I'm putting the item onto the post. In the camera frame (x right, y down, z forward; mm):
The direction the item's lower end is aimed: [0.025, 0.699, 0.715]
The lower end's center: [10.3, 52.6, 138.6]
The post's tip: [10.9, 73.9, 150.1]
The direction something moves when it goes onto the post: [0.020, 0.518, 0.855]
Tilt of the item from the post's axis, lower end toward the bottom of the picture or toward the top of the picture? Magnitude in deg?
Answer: down, 13.1 degrees
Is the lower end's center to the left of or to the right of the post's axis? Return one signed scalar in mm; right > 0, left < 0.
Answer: -0.2
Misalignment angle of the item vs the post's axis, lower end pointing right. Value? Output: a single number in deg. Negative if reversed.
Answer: +0.3
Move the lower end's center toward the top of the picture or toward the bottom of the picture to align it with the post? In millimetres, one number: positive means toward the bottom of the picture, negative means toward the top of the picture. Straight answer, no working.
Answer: +12.3
